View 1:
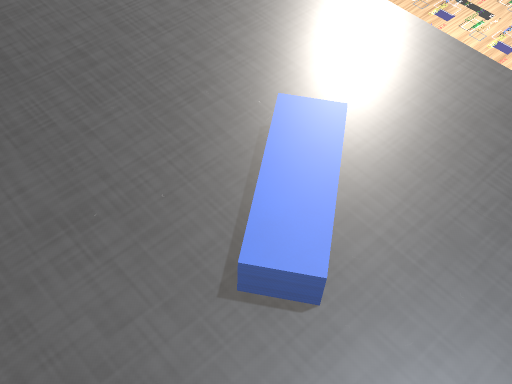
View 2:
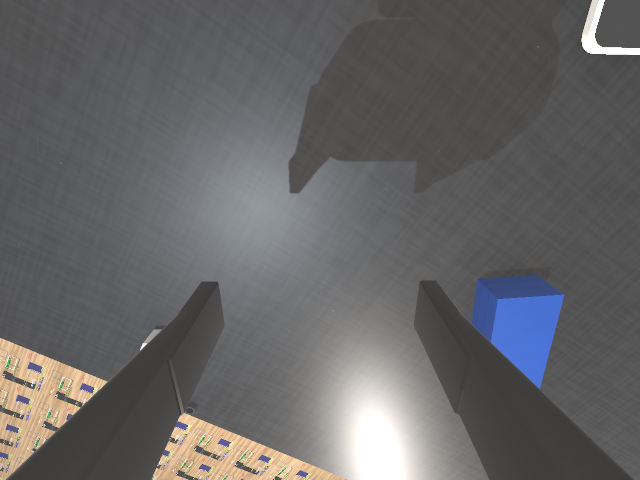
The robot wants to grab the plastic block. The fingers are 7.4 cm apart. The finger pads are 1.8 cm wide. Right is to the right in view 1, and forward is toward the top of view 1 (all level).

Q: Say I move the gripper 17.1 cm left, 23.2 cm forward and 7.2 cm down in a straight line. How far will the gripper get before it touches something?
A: All the way
